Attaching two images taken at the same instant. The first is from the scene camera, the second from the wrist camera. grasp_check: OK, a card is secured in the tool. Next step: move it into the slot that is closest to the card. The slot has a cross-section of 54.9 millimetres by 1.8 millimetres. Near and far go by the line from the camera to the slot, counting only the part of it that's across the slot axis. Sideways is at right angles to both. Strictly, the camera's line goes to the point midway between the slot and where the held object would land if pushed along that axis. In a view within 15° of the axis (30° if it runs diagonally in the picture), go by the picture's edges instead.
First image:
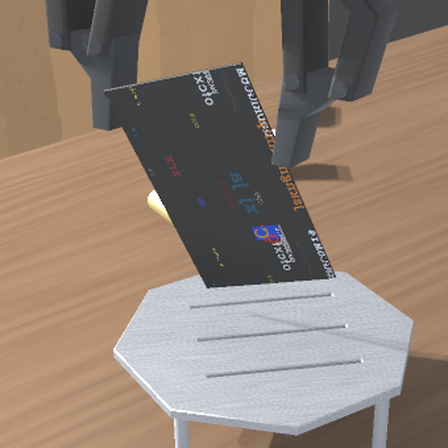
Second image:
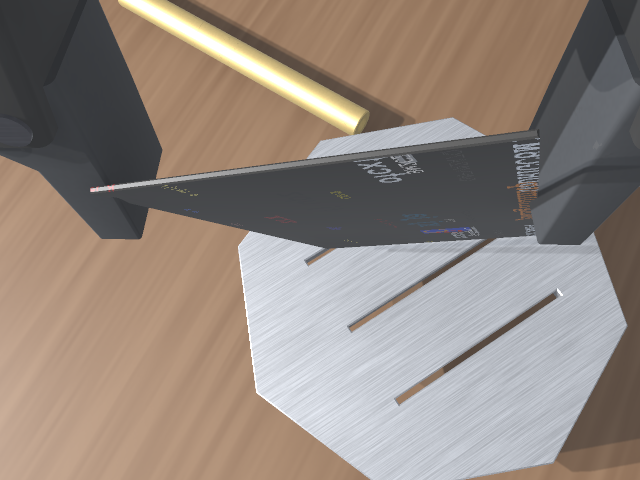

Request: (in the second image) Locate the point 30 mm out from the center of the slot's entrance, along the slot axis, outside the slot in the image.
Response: [448, 244]

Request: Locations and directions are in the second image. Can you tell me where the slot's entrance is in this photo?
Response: [430, 277]

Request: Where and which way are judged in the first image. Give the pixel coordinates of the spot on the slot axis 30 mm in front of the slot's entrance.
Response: [273, 261]

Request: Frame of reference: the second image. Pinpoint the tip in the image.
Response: [424, 241]

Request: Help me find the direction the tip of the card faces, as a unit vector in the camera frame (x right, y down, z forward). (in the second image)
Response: [0.37, 0.10, 0.92]

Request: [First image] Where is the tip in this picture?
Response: [269, 283]

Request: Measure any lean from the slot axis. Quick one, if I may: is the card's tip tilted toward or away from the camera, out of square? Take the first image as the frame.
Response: Away

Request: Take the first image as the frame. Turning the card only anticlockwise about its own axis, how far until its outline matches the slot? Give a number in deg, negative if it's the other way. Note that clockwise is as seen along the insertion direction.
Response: 33

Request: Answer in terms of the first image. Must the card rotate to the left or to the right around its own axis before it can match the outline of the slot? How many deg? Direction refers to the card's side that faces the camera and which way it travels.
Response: 33° right

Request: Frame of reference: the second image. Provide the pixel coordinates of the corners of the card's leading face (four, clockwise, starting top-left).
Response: [332, 245], [530, 232], [530, 236], [332, 248]

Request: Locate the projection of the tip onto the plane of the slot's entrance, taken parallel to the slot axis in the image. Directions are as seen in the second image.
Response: [416, 260]

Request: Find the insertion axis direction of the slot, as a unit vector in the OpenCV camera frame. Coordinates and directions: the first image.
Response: [0.01, 0.83, 0.56]

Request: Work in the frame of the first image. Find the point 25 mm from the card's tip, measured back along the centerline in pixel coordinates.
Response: [243, 228]

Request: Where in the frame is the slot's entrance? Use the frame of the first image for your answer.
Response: [273, 332]

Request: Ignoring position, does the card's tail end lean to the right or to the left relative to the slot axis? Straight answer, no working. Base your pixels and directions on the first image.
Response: left

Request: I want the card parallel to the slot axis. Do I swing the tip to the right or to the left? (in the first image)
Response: left

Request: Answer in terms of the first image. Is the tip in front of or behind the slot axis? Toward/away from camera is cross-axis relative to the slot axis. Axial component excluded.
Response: behind

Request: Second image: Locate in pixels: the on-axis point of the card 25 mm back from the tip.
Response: [402, 229]

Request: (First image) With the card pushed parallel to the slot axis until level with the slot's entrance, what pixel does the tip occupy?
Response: [269, 323]
